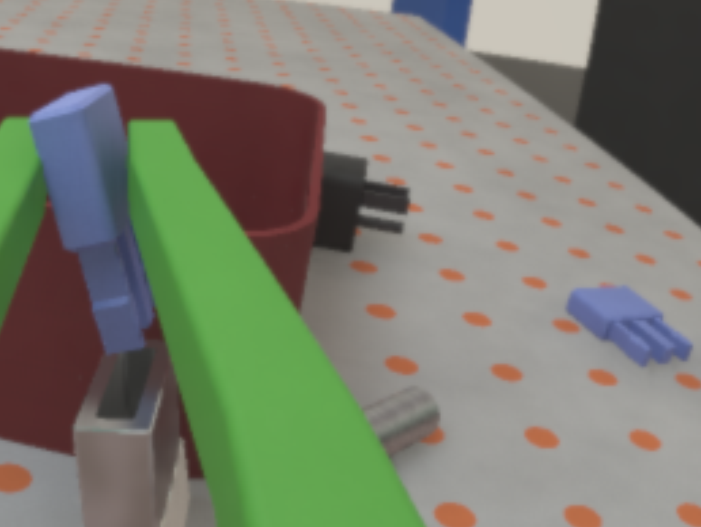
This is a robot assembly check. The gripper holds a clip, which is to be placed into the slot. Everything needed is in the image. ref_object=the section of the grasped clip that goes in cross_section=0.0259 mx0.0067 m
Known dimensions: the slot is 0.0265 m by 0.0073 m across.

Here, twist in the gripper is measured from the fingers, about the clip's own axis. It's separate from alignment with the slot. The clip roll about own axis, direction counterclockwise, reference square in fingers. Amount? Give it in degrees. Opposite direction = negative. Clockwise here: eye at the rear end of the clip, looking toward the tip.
-11
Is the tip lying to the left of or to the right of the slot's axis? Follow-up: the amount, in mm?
right, 2.1 mm
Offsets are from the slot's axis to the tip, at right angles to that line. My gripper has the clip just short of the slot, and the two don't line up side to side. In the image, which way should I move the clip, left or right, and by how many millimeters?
Left, 2.1 mm
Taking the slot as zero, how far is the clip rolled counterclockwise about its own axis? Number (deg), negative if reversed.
2
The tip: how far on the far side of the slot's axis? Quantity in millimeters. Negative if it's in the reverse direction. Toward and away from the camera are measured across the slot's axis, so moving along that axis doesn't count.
-0.4
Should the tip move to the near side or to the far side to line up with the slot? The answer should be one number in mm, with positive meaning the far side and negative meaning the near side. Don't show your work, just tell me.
0.4
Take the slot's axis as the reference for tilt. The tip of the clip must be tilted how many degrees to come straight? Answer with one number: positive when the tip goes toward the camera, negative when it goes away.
-8°
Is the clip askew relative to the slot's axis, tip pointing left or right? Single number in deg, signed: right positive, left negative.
11
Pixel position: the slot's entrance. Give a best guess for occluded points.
(127, 380)
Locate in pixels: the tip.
(134, 326)
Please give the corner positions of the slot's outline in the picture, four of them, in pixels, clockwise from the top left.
(121, 346), (157, 347), (134, 420), (94, 418)
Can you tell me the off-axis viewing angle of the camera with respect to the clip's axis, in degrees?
71 degrees
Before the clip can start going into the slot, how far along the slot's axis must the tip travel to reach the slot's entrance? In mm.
11.8 mm
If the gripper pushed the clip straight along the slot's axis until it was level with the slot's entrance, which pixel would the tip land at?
(138, 381)
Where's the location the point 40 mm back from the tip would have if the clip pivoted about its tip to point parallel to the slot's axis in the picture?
(119, 113)
